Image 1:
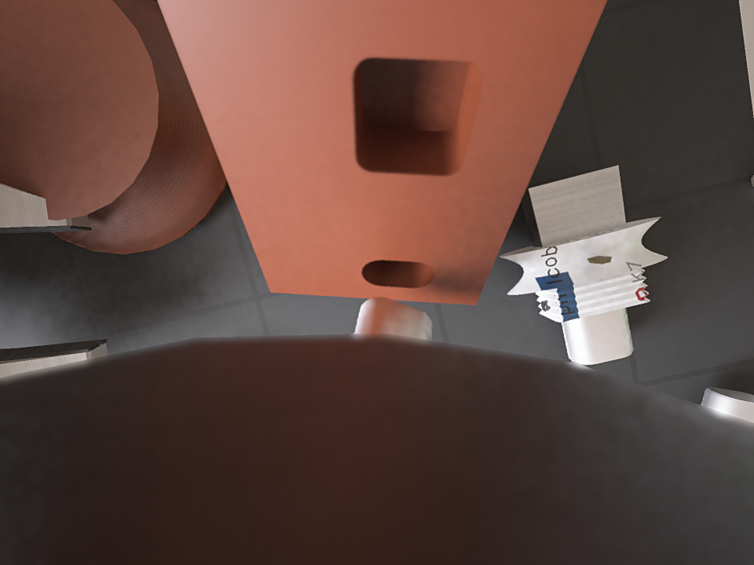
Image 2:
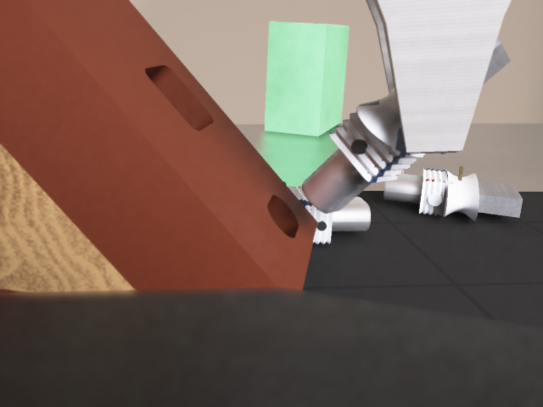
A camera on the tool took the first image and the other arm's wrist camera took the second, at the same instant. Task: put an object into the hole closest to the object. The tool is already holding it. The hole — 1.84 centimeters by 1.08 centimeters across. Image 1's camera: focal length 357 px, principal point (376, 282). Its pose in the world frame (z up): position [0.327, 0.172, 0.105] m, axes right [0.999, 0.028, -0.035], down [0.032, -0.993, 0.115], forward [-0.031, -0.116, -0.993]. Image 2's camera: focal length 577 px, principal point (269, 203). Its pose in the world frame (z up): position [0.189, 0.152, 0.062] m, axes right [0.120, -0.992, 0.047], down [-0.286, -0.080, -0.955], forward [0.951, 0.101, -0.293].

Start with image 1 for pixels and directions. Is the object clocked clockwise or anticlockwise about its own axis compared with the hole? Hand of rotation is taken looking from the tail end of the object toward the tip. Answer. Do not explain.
Clockwise
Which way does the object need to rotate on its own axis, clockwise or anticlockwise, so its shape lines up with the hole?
Anticlockwise
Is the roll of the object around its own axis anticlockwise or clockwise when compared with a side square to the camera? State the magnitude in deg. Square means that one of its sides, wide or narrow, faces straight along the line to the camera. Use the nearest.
Clockwise, 19°
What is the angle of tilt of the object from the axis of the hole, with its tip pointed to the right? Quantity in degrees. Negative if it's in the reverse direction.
5
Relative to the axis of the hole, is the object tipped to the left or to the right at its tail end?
Left
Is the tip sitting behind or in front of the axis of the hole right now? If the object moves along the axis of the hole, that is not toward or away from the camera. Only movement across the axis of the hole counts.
Behind
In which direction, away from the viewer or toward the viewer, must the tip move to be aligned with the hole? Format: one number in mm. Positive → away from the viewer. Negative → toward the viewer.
-2.2
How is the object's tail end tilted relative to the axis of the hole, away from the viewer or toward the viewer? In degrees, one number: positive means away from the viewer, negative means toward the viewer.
-6
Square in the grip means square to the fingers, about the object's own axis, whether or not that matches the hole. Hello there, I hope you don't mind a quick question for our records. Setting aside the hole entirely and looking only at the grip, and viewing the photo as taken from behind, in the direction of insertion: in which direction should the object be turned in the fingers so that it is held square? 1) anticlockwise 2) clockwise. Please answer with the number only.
1
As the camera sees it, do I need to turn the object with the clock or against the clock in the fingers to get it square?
against
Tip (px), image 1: (396, 315)
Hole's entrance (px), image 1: (398, 274)
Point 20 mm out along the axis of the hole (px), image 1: (395, 347)
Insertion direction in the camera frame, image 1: [0.07, -0.80, 0.60]
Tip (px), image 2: (321, 197)
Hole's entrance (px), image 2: (283, 215)
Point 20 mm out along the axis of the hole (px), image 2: (344, 168)
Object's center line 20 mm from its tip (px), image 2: (379, 144)
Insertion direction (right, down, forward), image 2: [-0.75, 0.59, 0.30]
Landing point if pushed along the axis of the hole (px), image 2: (289, 222)
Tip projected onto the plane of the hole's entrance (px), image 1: (398, 280)
